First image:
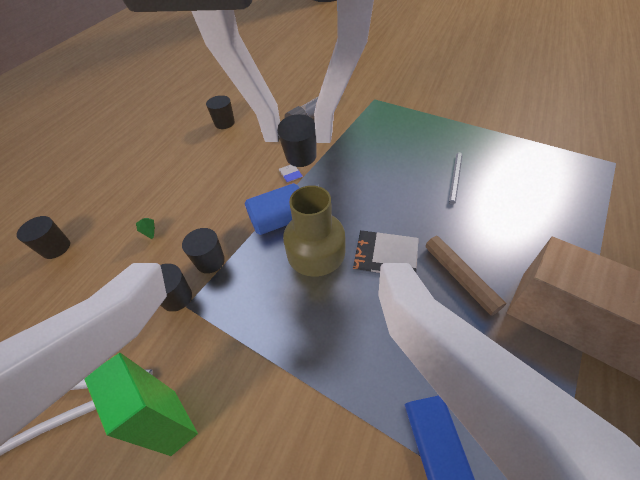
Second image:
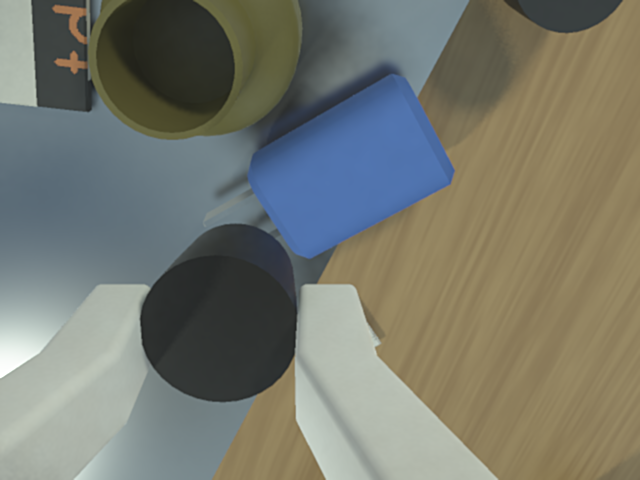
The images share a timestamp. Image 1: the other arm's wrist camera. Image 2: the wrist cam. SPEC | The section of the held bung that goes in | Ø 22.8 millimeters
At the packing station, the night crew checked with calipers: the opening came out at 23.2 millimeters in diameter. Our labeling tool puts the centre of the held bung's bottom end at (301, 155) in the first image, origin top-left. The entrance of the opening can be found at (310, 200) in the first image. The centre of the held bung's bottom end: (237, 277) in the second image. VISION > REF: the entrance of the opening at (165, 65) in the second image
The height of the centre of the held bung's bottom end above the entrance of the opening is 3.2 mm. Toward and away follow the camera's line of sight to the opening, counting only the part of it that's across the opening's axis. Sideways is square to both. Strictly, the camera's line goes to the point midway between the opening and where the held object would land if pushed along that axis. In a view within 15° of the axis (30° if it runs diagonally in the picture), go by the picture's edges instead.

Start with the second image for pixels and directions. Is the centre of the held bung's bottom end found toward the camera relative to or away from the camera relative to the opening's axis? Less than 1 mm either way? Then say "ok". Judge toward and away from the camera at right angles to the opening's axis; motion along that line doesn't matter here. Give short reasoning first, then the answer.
The second image: leading end at (237, 277), opening at (165, 65)
The first image: leading end at (301, 155), opening at (310, 200)
Let g be the gap along the axis, d the offset away from the second image's camera, and s the offset to the right in the second image
s ≈ 27.6 mm
In the second image it looks 14.1 mm out along the axis: 0.27 g + 0.87 d - 0.42 s = 14.1
In the first image it looks 30.4 mm out along the axis: 0.7 g + 0.54 d + 0.46 s = 30.4
Solving: g = 3.3 mm, d = 28.5 mm
Answer: Away
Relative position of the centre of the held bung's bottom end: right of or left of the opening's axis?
Right
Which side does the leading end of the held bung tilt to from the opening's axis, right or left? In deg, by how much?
Right, 3°
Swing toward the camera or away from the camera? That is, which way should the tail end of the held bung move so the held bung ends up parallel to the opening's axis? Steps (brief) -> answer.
If it were straight, the held bung would be seen about 28° from end-on
It's seen about 21° from end-on
Its tail end leans 28 - 21 = 7° toward the camera, so its leading end points away from the camera
Answer: Away
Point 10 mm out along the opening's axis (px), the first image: (308, 188)
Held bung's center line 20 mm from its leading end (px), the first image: (297, 132)
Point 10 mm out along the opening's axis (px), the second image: (152, 75)
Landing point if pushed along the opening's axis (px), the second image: (239, 270)
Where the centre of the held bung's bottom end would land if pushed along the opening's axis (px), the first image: (301, 159)
